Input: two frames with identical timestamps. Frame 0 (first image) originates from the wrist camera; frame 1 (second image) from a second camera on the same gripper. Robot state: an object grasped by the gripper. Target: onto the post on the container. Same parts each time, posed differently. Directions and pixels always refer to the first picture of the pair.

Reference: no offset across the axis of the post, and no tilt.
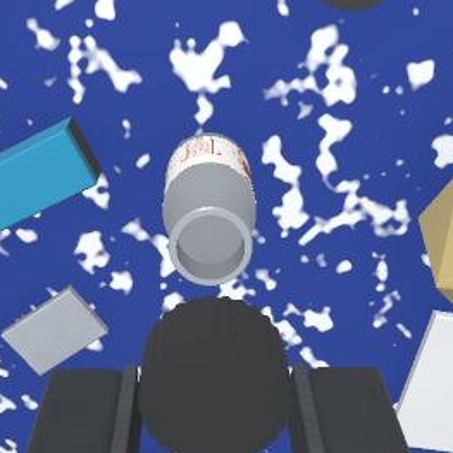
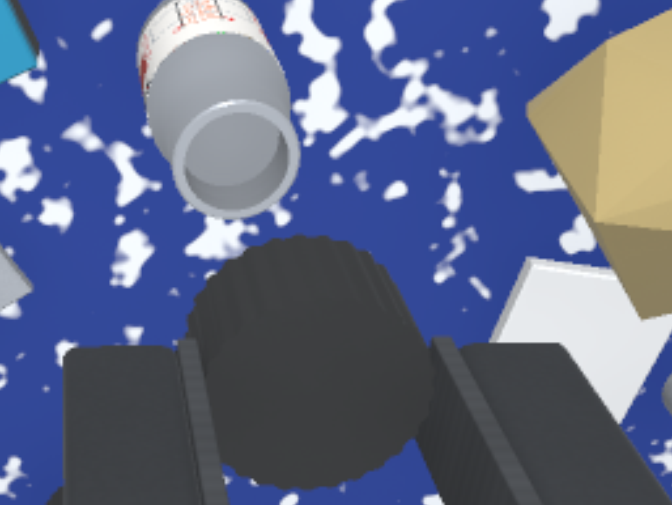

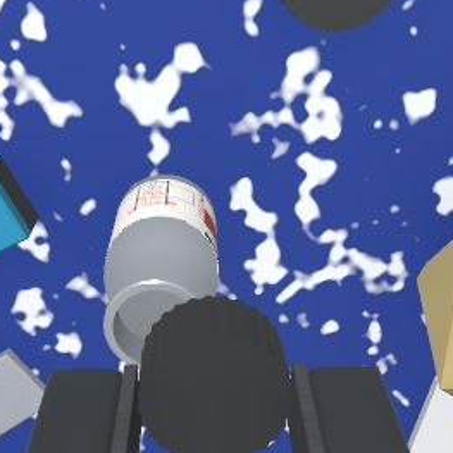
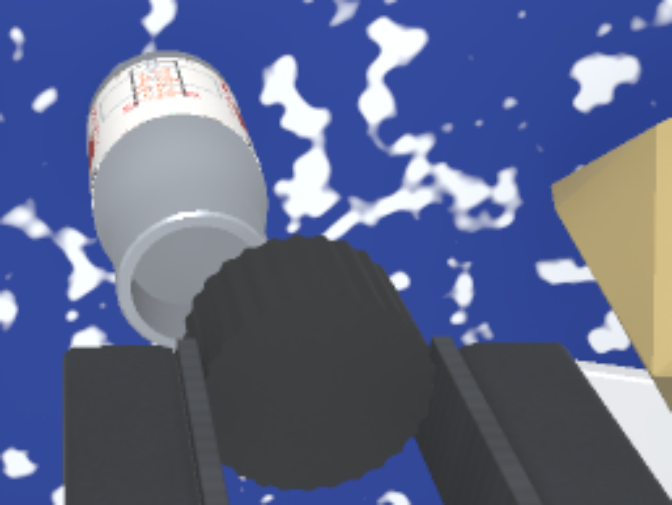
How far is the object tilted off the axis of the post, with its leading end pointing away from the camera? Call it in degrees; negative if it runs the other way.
0.5
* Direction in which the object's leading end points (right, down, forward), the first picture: [-0.02, -0.57, 0.82]

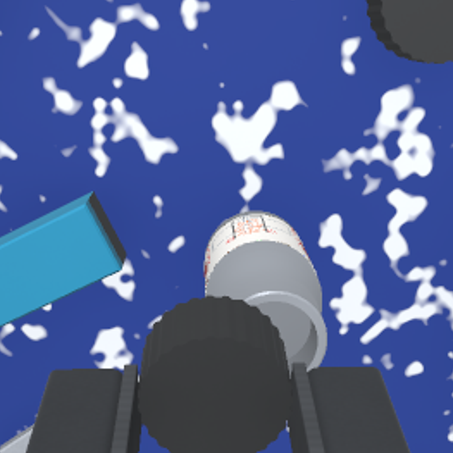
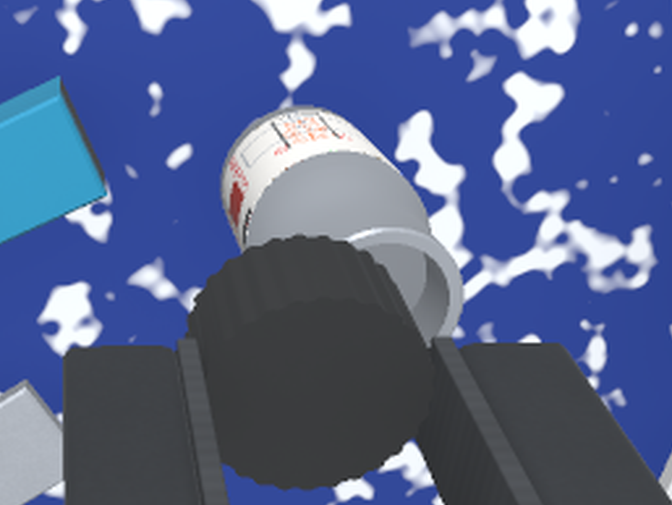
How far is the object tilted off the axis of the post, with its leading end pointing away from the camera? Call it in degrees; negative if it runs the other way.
-8.0
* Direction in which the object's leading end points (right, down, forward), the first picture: [0.00, -0.58, 0.82]
